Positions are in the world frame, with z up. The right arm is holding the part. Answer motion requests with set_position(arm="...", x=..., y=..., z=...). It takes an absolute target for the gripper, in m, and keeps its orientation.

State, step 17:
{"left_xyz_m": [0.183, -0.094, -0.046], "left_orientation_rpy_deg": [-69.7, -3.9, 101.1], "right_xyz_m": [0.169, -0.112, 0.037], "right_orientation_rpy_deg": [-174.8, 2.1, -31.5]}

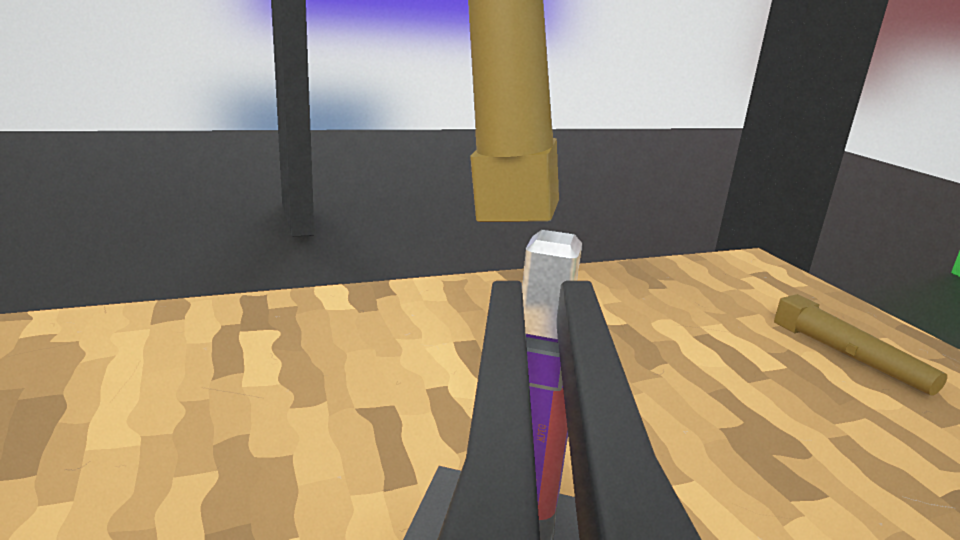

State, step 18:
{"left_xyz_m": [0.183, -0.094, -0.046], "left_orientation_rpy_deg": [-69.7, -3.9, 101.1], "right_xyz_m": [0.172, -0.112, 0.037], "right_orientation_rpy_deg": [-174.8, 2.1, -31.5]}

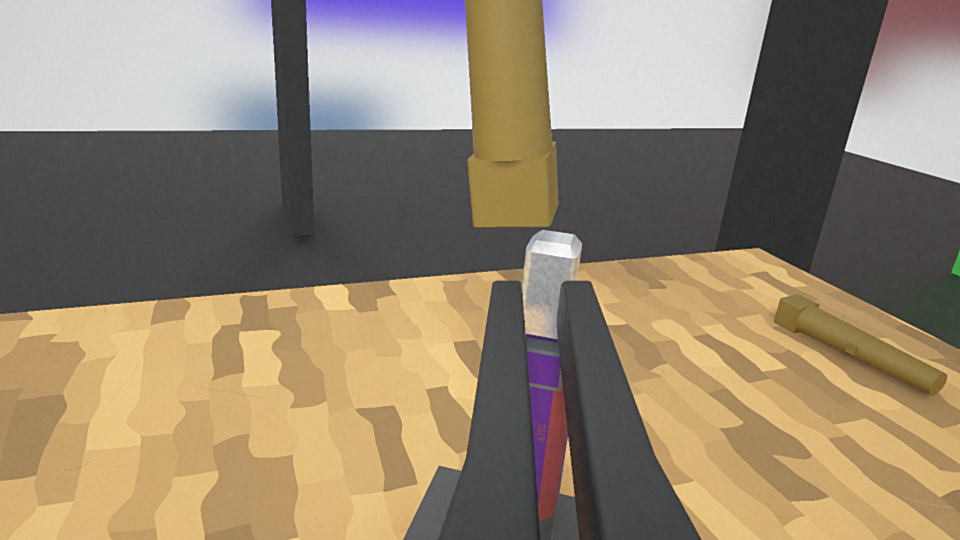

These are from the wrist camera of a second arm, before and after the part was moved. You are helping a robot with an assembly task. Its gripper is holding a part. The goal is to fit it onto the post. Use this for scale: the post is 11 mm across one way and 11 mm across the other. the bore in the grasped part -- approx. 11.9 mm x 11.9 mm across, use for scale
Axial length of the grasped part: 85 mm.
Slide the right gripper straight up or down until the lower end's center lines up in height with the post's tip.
set_position(arm="right", x=0.172, y=-0.112, z=0.034)
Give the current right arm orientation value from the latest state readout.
[-174.8, 2.1, -31.5]
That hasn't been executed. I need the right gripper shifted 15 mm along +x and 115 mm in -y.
set_position(arm="right", x=0.187, y=-0.227, z=0.037)
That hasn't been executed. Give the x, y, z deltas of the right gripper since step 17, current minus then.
[0.003, 0.000, 0.000]
